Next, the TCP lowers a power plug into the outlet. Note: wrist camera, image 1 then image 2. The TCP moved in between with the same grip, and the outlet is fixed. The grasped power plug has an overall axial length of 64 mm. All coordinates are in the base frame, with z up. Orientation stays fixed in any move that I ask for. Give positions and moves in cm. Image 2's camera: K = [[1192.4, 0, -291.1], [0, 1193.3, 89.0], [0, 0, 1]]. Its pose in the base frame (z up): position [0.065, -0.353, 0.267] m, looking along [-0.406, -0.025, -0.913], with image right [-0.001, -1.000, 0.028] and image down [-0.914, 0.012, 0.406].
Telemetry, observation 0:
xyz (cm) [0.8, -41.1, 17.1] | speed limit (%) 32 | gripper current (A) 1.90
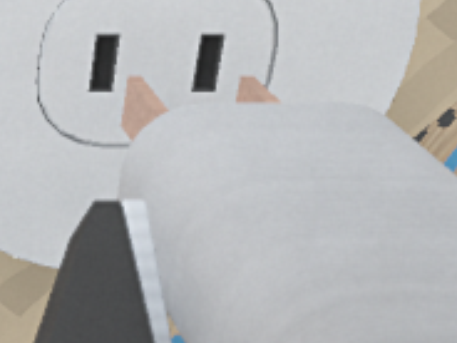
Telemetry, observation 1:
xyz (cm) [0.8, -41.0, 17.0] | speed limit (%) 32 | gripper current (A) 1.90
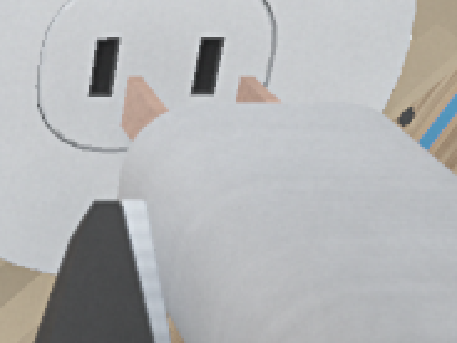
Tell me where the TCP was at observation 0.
[0.8, -41.1, 17.1]

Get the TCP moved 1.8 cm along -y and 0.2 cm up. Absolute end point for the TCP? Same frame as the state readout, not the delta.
[0.8, -42.8, 17.2]
